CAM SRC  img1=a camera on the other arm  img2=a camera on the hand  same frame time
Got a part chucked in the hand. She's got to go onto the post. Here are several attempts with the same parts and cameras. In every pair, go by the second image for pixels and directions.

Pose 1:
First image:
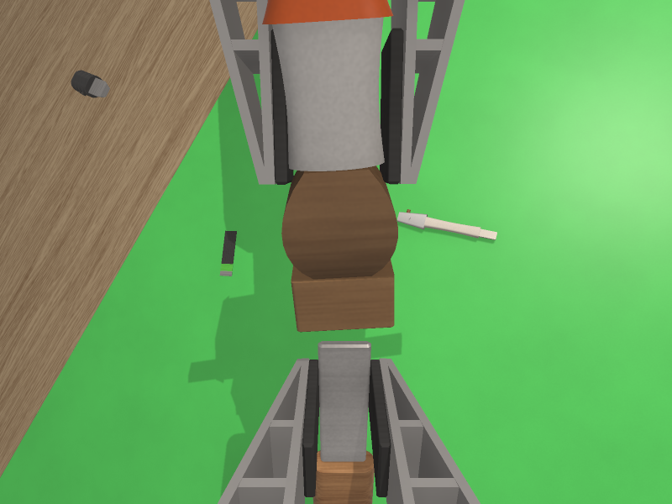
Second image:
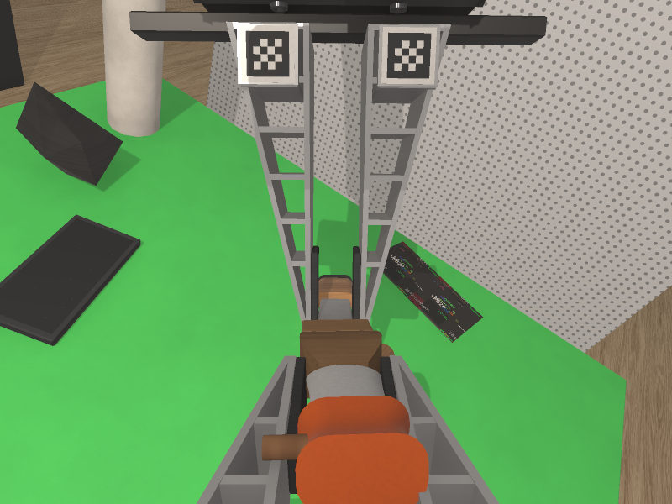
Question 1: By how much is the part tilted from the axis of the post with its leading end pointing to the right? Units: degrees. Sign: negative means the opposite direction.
-3
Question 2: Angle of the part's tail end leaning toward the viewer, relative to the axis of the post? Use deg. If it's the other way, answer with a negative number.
0
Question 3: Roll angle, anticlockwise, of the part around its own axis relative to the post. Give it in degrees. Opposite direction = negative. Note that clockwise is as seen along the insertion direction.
1
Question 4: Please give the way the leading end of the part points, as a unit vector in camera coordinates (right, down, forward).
[-0.06, -0.11, 0.99]
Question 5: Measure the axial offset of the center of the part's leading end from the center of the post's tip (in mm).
8 mm

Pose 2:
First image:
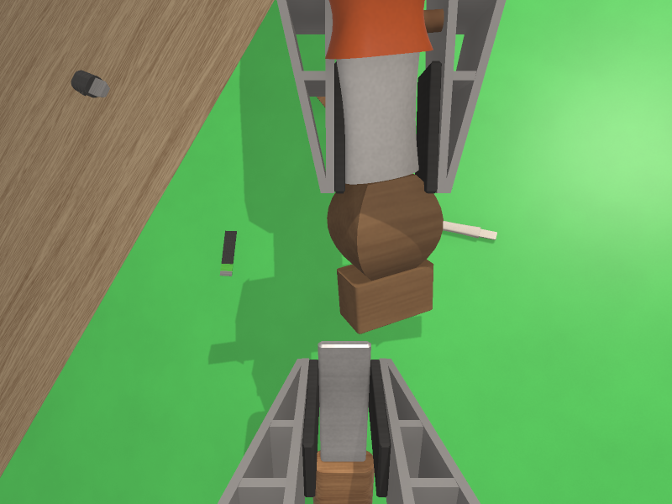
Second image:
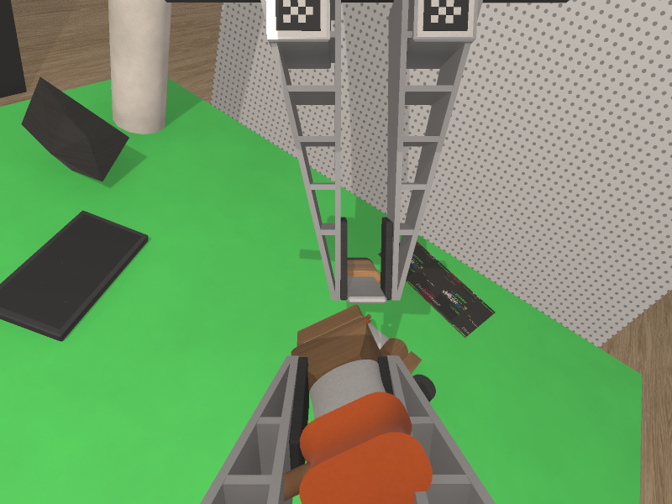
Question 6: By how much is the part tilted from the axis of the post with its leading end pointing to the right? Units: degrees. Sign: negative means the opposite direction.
-4
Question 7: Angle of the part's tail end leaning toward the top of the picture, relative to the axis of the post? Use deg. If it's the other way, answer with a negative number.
-3
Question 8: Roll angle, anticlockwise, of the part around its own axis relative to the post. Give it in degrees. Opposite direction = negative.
25
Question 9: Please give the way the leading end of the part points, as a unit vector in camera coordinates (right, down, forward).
[-0.07, -0.15, 0.99]
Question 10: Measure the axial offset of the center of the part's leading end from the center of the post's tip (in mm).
2 mm

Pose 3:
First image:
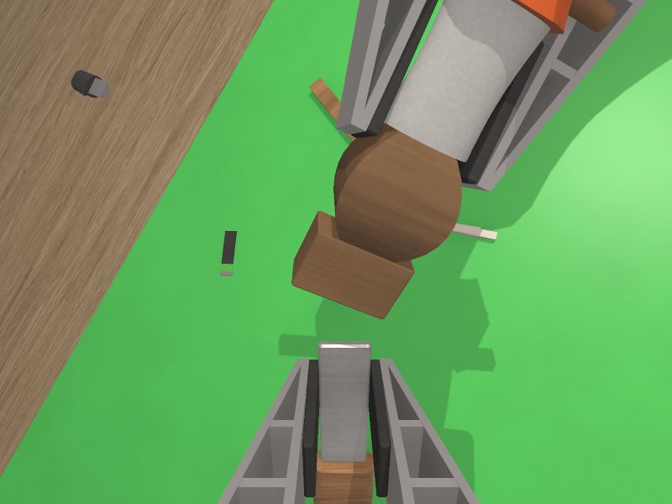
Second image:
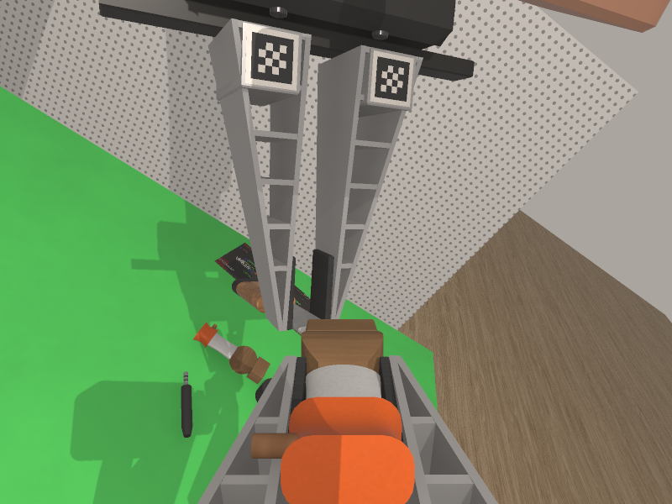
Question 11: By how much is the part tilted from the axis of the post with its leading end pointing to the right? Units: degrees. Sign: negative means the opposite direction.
26
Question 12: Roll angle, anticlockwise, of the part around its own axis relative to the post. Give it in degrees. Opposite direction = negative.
2
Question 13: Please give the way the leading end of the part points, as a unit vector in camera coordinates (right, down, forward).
[0.00, -0.12, 0.99]
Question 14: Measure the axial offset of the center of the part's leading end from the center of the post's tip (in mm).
16 mm
